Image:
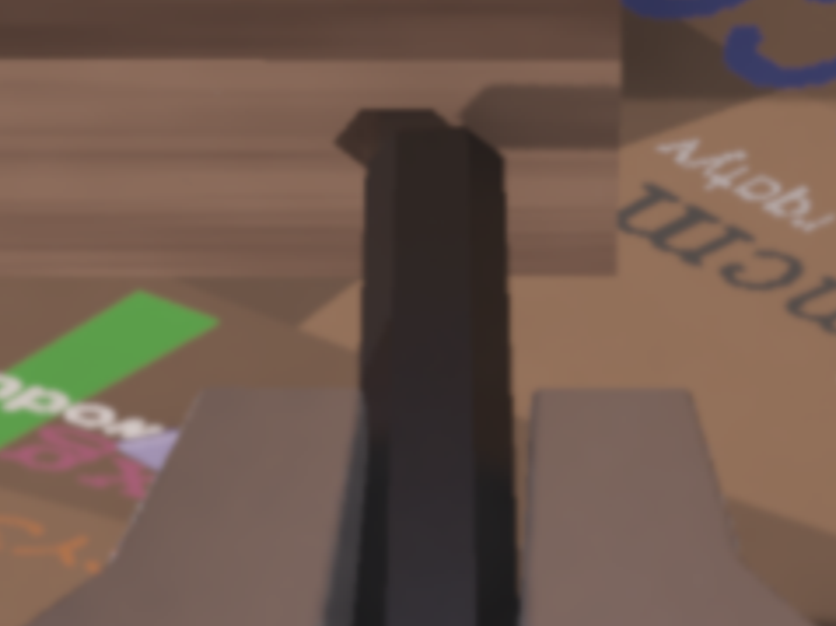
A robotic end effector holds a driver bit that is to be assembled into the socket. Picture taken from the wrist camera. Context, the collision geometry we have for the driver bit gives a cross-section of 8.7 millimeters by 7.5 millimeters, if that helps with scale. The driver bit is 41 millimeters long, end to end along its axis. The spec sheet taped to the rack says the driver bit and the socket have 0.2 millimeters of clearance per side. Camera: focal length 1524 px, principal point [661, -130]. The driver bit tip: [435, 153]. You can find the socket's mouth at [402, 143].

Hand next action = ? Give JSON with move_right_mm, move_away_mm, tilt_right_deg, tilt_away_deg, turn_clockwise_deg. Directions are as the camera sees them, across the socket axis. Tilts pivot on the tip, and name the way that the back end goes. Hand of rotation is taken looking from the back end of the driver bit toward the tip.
{"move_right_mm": -2.1, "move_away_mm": 3.4, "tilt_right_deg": -5, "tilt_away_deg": -2, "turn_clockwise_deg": -1}
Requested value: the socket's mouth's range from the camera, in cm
10.2 cm
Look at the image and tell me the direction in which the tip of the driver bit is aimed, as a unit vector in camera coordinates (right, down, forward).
[-0.10, -0.77, 0.64]
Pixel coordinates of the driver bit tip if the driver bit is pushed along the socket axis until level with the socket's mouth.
[438, 117]
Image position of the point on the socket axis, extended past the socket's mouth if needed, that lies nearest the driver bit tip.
[398, 178]
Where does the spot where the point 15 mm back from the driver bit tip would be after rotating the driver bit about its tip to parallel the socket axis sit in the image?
[413, 385]
